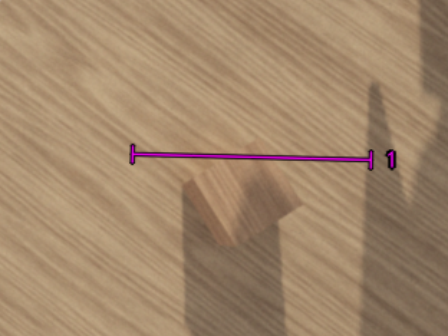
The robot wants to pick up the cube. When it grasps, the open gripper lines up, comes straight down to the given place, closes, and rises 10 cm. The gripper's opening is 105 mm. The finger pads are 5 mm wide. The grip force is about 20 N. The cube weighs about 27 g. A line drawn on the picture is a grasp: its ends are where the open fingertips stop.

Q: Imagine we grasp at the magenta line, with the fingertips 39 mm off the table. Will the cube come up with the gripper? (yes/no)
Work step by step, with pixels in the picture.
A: Open fingertips: [132, 154] and [371, 160]
Way in: clear.
Between the pads: nothing. They close 3 mm short of it.
Answer: no
